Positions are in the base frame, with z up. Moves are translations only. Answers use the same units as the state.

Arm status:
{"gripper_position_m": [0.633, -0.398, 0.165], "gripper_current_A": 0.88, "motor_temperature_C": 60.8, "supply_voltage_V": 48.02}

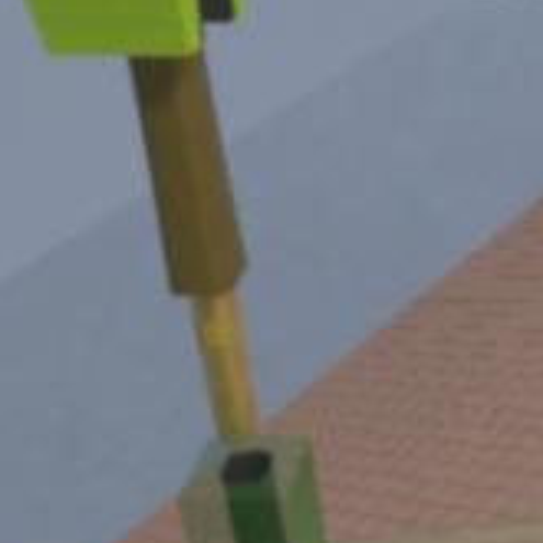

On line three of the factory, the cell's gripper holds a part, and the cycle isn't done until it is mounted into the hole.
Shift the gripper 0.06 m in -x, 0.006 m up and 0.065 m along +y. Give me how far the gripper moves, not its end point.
[-0.060, 0.065, 0.006]
